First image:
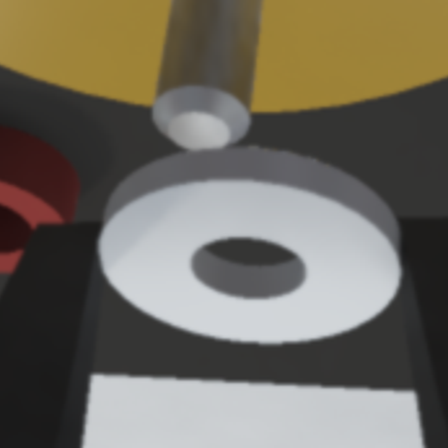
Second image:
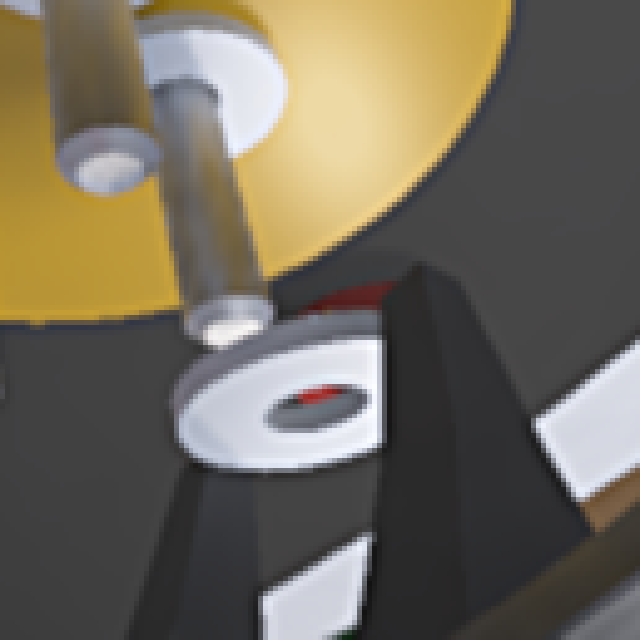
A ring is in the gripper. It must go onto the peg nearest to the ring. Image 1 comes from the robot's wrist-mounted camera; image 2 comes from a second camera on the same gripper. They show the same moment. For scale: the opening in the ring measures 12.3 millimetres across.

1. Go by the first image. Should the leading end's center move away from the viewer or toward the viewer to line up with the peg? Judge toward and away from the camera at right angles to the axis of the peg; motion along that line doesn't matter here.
Toward
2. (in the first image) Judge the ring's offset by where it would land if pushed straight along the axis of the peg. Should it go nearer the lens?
Yes
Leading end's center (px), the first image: (251, 235)
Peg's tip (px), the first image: (198, 132)
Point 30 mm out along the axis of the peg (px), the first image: (163, 382)
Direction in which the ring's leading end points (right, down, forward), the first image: [0.09, -0.81, 0.59]
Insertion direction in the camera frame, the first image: [0.09, -0.81, 0.59]
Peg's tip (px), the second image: (232, 332)
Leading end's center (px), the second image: (308, 381)
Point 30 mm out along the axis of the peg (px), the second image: (287, 540)
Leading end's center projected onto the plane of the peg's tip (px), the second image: (288, 310)
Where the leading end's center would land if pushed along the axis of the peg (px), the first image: (260, 153)
